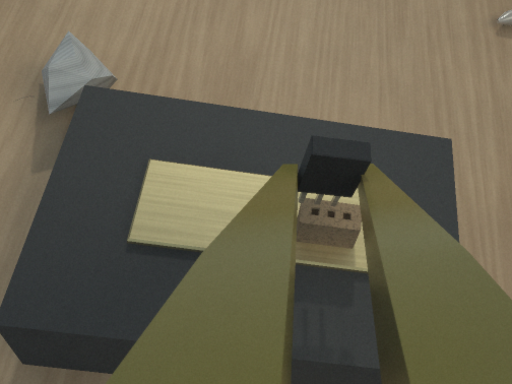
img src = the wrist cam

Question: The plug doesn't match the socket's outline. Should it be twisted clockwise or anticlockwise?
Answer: clockwise
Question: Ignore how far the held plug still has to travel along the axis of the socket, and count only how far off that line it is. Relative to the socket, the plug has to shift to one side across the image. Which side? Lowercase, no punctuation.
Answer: right
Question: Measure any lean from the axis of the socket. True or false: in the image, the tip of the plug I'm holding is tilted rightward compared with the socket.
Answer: False
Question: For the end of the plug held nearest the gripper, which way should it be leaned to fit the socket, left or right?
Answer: left
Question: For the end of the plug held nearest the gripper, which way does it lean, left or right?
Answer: right
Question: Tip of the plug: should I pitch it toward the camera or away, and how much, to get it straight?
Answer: Toward, 2°
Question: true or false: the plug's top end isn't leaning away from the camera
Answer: true
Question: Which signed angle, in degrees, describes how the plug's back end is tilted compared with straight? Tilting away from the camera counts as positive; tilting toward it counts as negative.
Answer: -2°
